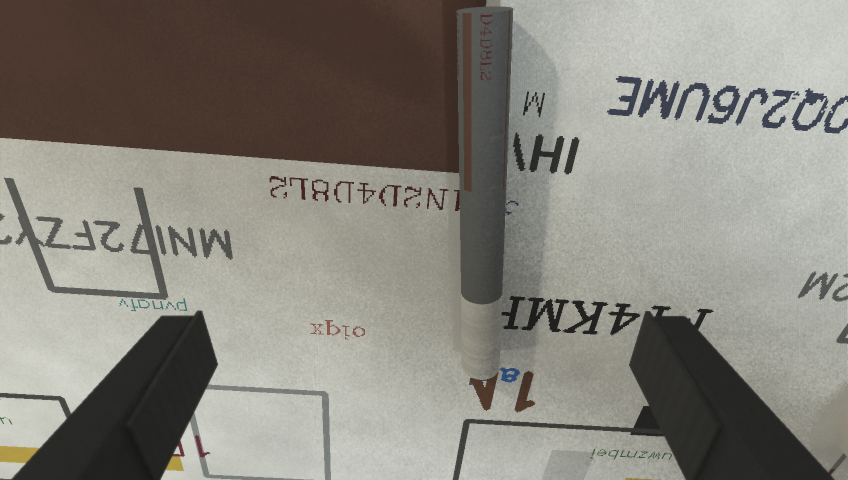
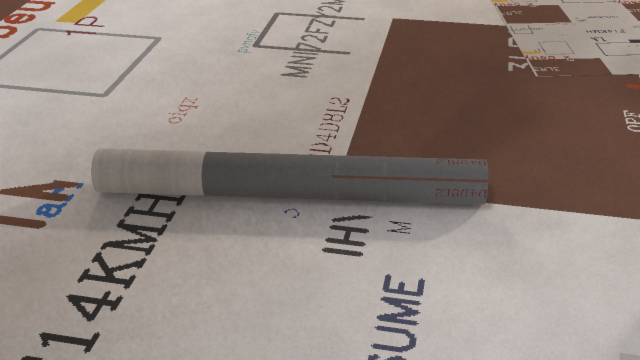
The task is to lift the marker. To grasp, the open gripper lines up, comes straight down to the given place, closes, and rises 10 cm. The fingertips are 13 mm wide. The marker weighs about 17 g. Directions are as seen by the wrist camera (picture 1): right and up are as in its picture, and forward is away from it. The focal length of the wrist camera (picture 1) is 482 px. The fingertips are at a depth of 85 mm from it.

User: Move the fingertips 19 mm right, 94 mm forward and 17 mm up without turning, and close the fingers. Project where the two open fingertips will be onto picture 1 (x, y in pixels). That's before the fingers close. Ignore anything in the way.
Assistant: [374, 240] and [576, 241]

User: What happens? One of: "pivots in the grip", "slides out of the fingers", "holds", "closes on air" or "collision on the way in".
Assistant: holds

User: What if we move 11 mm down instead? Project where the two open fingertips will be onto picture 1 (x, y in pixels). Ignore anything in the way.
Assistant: [210, 402] and [636, 402]

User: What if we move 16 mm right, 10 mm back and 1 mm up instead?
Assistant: [286, 346] and [765, 347]

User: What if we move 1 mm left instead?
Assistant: [207, 338] and [632, 338]

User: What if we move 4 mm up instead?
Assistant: [210, 316] and [636, 317]

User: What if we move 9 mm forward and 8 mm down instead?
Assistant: [231, 368] and [616, 368]
